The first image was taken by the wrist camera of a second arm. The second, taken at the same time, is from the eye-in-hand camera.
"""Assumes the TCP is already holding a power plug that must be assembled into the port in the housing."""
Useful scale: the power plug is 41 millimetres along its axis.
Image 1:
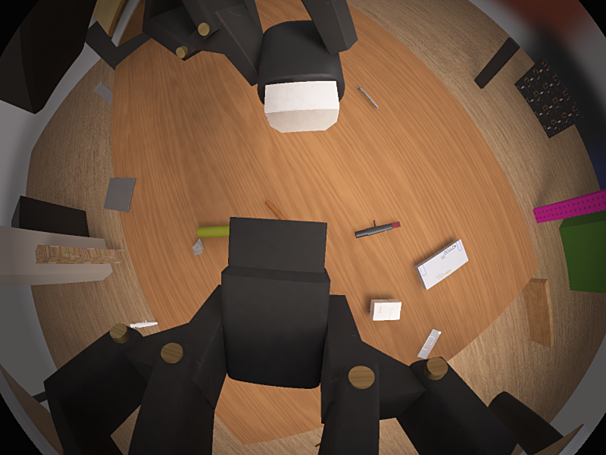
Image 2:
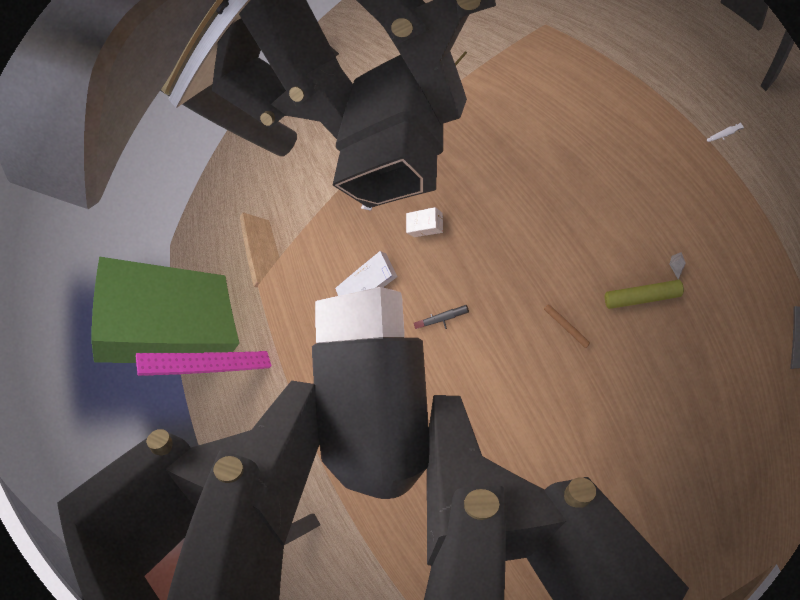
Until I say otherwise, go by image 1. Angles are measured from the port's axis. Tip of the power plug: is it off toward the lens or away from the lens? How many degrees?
Toward the lens, 4.9°

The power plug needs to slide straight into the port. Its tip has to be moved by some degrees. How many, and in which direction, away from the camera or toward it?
4.9 degrees, away from the camera.

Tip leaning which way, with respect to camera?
Toward the camera.

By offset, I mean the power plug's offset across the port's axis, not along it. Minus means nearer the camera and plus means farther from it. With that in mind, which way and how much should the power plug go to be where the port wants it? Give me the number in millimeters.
-0.8 mm

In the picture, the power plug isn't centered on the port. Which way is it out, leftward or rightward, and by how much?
Rightward, 3.4 mm

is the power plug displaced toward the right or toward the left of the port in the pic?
toward the right

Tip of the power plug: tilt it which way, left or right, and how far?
5.9° to the left
